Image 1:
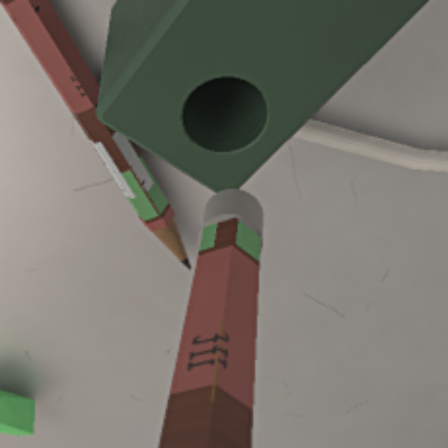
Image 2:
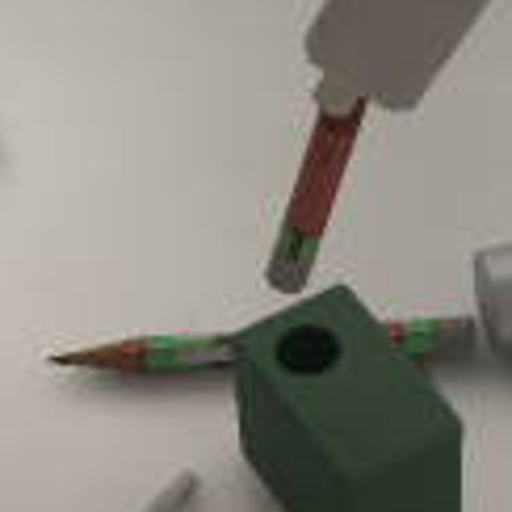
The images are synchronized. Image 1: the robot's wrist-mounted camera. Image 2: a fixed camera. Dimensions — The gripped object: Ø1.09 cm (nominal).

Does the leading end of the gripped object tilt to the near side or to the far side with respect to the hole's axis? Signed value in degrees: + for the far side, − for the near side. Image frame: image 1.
15.0

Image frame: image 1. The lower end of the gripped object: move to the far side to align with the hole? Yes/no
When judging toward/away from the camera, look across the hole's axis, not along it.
no

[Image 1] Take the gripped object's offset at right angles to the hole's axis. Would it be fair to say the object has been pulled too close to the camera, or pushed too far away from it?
pushed
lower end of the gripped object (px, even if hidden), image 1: (233, 214)
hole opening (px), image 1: (225, 117)
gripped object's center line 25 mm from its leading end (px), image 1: (224, 286)
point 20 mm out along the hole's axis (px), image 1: (231, 176)
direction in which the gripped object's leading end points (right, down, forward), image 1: [0.13, -0.53, 0.84]
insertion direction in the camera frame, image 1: [-0.01, -0.72, 0.69]
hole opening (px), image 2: (306, 349)
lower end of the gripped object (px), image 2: (285, 280)
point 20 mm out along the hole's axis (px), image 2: (303, 298)
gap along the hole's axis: 25 mm
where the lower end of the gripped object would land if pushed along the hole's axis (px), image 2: (289, 346)
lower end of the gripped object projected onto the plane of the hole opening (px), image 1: (225, 137)
